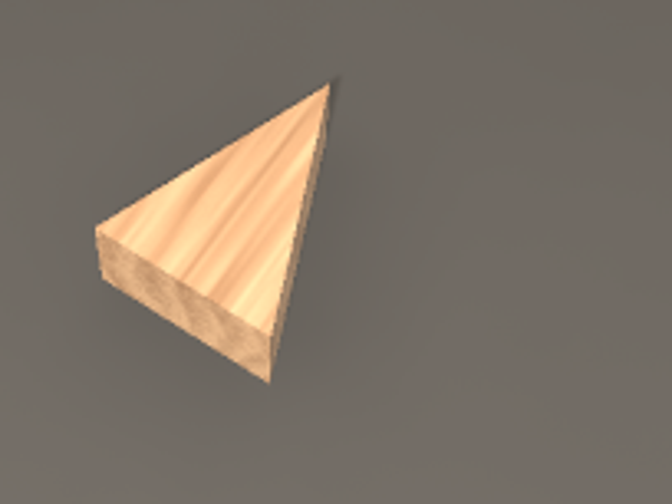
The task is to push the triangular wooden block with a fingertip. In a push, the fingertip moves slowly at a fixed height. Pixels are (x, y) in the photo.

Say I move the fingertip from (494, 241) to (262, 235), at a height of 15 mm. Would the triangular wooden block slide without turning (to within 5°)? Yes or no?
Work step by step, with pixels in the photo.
In the photo, it goes mostly left.
The center of mass is at (233, 238).
The push's line passes through the center of mass.
Pushing left, through the center of mass, slides it with almost no turn.
Answer: Yes
